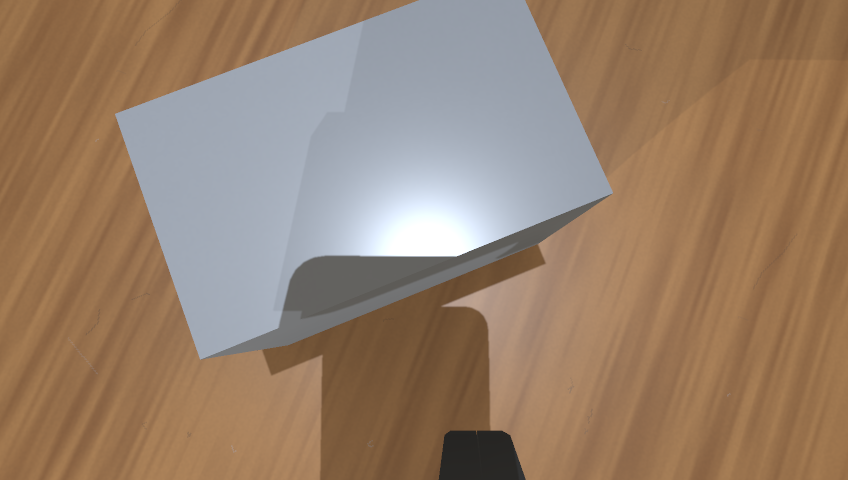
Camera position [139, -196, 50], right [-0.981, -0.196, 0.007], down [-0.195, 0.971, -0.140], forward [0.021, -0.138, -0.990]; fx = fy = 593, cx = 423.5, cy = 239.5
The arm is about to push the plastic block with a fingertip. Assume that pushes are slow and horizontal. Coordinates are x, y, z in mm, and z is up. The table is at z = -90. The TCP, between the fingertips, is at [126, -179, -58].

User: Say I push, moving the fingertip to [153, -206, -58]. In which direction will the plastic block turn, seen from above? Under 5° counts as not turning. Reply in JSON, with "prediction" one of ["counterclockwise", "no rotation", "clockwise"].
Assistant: {"prediction": "clockwise"}
